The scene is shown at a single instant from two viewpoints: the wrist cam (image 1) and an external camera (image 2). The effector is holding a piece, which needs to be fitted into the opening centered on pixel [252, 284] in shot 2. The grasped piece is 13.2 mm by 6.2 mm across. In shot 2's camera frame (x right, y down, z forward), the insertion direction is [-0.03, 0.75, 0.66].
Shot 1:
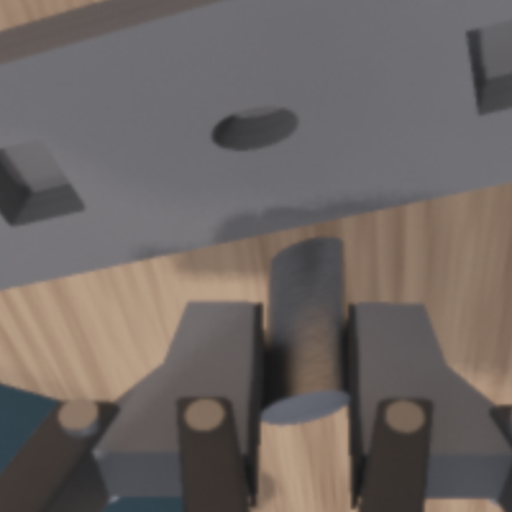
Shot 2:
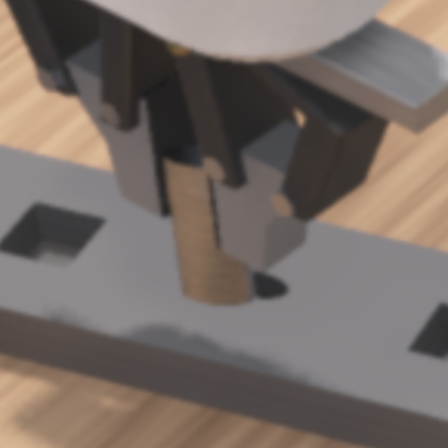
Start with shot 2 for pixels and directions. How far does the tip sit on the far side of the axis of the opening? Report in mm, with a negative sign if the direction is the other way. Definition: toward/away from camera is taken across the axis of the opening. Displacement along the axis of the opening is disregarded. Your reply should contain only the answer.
-16

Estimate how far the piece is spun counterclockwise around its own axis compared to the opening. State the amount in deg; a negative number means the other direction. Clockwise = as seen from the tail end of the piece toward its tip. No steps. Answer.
10

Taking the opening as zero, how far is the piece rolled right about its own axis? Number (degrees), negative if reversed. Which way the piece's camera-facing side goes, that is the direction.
10

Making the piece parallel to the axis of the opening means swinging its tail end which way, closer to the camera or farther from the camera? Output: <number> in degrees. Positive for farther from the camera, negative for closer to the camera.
0

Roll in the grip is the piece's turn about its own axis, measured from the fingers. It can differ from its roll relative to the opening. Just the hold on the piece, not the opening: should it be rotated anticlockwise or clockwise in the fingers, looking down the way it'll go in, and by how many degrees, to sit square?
Clockwise, 27°

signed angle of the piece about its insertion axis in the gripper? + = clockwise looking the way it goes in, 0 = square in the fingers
-27°
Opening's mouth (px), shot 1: [254, 129]
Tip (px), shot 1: [306, 255]
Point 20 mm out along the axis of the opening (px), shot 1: [245, 213]
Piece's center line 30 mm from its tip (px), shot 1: [304, 407]
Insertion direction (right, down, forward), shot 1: [0.02, -0.76, 0.65]
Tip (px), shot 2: [218, 293]
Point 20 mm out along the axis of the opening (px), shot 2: [240, 197]
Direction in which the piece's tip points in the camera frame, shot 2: [-0.04, 0.75, 0.66]
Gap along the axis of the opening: 12 mm
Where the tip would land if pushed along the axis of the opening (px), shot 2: [226, 346]
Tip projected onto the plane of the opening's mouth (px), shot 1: [307, 206]

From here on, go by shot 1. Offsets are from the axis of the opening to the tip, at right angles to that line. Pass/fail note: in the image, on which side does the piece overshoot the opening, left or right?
Right

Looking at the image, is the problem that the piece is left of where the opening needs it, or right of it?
It's right of it.
